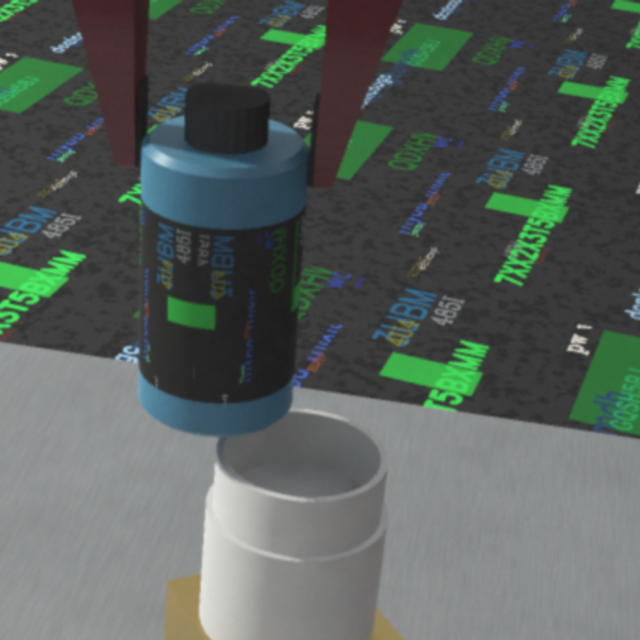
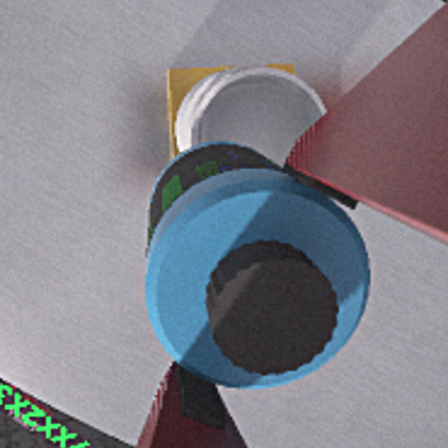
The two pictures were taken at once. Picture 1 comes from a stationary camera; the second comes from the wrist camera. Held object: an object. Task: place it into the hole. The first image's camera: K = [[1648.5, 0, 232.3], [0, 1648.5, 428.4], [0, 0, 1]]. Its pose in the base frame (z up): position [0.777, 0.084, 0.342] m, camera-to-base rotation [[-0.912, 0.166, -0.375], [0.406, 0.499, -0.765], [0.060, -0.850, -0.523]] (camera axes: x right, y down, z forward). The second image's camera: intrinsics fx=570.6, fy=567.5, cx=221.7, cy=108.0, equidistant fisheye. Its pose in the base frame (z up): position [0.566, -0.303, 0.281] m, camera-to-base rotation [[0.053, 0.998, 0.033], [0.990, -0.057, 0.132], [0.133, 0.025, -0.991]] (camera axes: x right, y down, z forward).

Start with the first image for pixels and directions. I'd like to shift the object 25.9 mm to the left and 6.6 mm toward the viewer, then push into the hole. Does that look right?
Not yet. That move goes the wrong way. Move the object 25.9 mm to the right and 6.6 mm toward the viewer. Then guide it straight in.
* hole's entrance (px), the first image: (302, 453)
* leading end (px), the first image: (215, 401)
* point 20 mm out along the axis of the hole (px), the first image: (308, 392)
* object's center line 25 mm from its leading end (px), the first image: (218, 323)
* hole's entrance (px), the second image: (263, 139)
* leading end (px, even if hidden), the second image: (218, 208)
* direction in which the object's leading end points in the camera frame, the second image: [-0.11, -0.04, 0.99]
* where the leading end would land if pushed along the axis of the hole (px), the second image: (214, 201)
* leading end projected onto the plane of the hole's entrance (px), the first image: (213, 433)
